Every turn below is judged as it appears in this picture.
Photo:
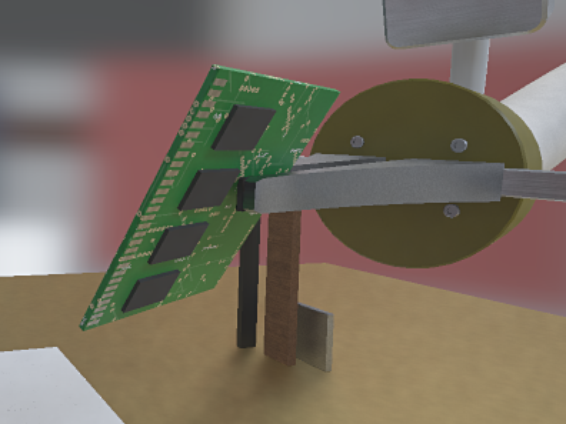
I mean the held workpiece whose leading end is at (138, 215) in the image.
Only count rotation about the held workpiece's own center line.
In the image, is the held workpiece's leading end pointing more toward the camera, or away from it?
Toward
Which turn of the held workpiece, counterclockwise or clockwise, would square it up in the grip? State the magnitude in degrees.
Counterclockwise, 29°
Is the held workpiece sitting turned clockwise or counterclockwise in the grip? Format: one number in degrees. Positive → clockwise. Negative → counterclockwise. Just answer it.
+29
